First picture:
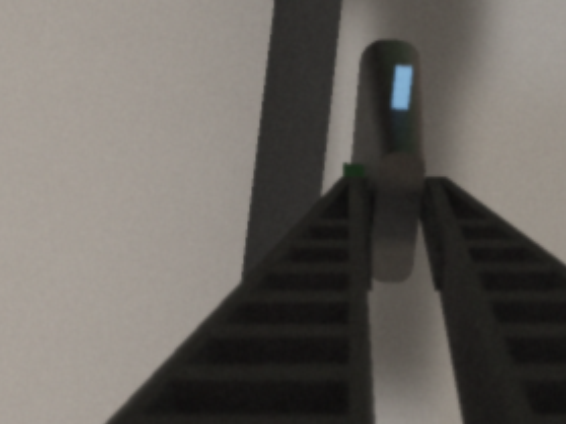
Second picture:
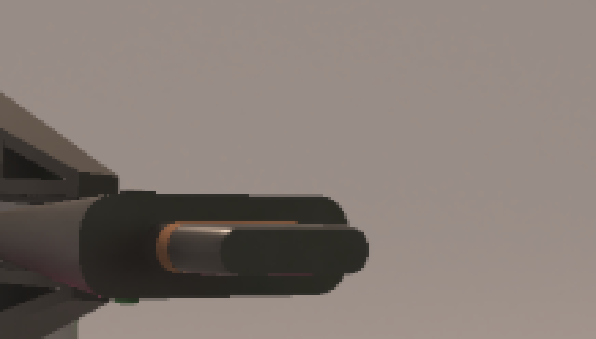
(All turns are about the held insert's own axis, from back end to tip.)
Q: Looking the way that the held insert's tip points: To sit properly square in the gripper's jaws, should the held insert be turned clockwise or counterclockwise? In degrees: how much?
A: 5° counterclockwise
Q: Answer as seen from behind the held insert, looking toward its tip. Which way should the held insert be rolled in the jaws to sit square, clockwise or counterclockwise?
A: Counterclockwise
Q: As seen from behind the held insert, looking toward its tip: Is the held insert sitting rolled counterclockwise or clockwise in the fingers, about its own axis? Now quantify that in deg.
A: 5° clockwise
